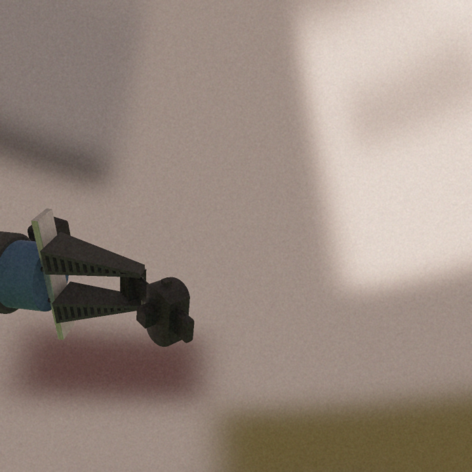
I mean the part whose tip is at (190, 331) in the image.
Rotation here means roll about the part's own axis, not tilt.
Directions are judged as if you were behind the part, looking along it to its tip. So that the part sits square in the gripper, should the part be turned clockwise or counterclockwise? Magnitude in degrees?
6° clockwise
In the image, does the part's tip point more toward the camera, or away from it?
Toward
